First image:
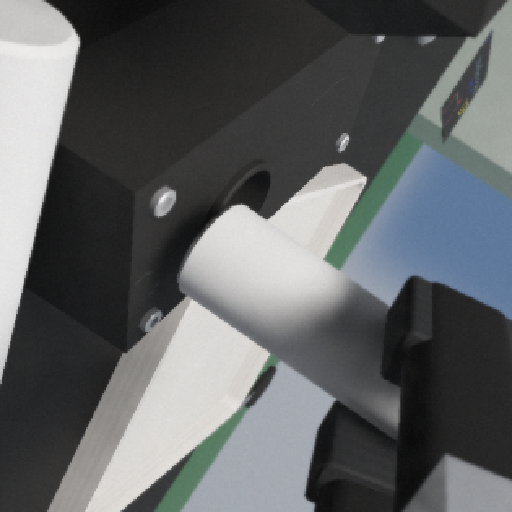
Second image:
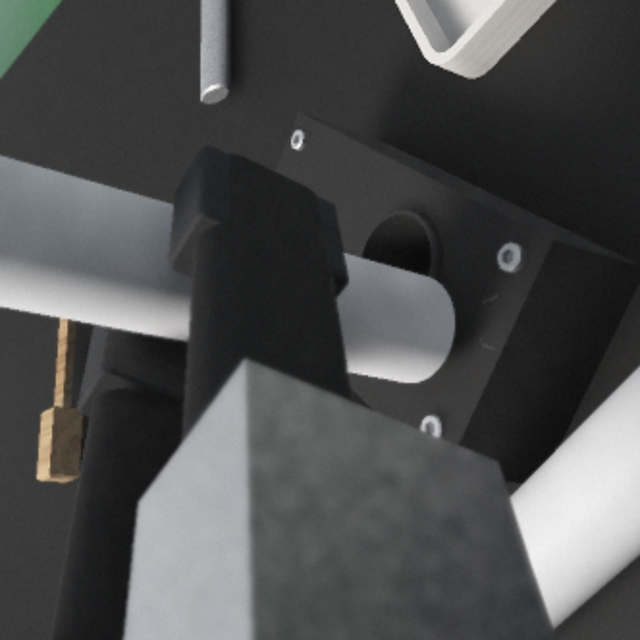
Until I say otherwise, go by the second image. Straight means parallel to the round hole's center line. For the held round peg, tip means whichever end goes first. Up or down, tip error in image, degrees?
Down 2°
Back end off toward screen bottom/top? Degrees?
Toward screen top, 2°
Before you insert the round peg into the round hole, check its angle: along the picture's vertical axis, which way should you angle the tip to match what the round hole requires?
Up
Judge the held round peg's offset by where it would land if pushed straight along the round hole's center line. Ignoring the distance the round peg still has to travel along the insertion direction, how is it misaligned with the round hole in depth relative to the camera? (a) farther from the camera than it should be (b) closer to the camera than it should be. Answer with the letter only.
b
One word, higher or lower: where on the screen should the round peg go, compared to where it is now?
higher
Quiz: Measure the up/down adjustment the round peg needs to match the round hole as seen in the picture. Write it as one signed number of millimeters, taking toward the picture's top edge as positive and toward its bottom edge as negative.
+10.3 mm
